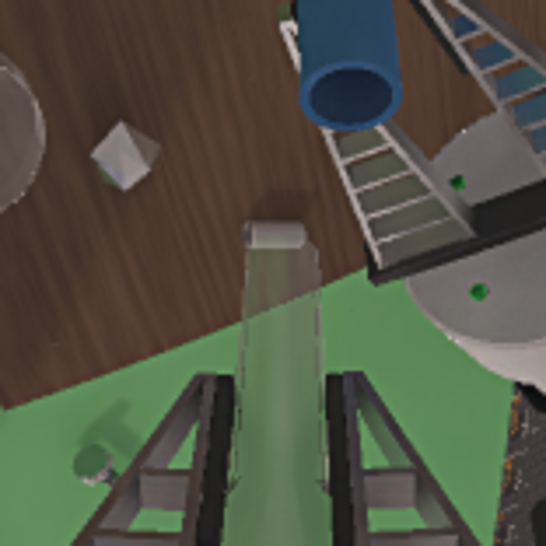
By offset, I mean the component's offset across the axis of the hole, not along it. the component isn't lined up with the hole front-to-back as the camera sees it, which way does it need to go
back, away from the camera
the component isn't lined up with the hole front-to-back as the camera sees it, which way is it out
forward, toward the camera
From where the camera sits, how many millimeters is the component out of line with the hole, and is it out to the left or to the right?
12 mm, to the left
